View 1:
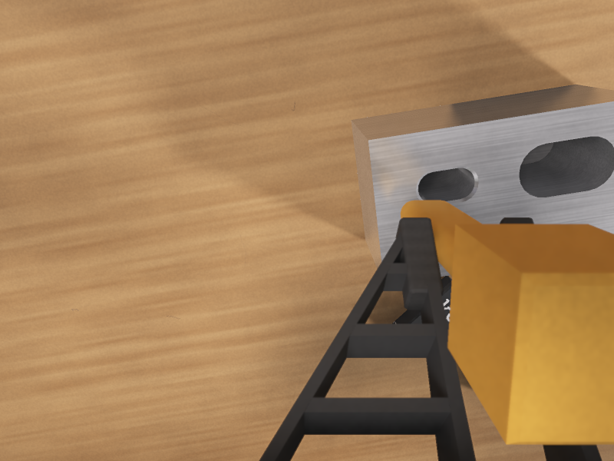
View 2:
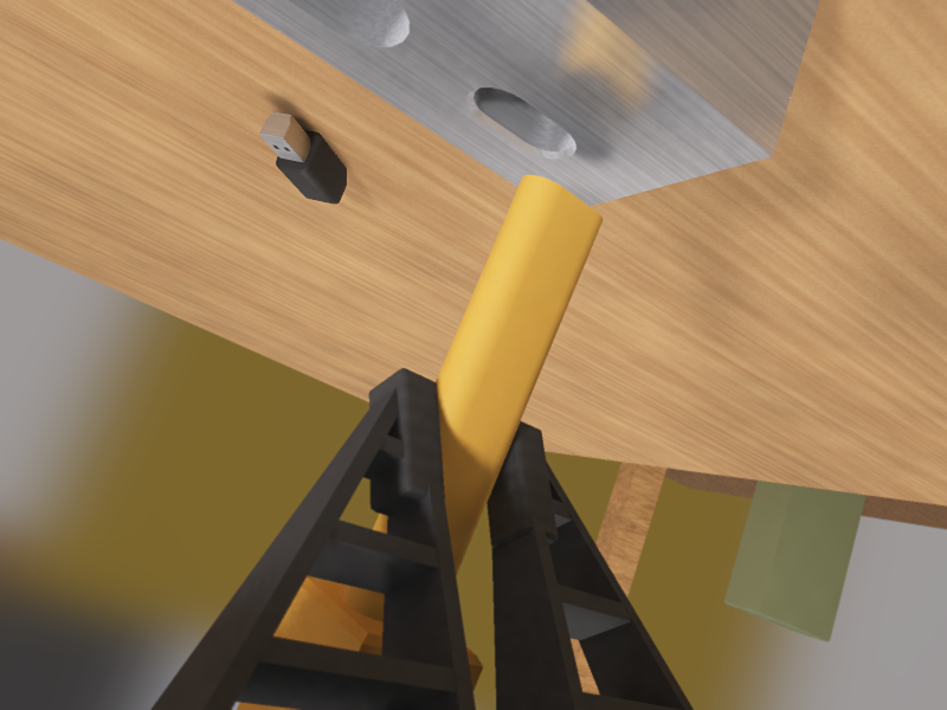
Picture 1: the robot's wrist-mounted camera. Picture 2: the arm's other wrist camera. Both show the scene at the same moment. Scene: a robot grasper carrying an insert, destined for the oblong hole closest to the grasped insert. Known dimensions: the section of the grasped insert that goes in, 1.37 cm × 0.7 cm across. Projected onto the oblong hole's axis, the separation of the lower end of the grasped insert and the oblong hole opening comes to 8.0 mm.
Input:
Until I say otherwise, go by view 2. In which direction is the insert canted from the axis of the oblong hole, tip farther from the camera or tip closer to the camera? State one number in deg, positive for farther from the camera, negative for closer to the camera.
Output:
-8

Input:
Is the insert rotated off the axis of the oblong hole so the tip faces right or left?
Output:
right

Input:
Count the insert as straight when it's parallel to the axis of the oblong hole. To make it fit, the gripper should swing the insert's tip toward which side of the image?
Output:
Left

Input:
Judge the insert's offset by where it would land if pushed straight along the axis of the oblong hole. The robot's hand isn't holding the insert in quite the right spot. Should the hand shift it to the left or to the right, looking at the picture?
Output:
It should shift it to the left.

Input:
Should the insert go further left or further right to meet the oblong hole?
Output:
left

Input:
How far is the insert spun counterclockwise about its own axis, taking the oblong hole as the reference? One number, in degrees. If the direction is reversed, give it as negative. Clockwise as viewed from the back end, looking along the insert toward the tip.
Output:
-9
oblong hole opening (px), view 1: (447, 186)
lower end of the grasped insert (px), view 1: (426, 213)
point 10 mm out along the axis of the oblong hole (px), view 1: (458, 196)
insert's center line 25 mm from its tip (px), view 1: (452, 235)
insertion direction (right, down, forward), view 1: [-0.05, -0.35, 0.94]
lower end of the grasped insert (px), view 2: (563, 199)
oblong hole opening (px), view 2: (521, 125)
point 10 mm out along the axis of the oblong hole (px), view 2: (497, 189)
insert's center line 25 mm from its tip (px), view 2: (491, 370)
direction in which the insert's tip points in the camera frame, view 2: [0.39, -0.92, 0.08]
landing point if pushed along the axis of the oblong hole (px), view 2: (581, 148)
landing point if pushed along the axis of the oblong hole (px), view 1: (419, 204)

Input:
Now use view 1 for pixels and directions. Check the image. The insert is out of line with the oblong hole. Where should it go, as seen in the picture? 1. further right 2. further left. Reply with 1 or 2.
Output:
1

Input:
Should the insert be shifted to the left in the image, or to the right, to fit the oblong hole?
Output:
It should be shifted to the right.
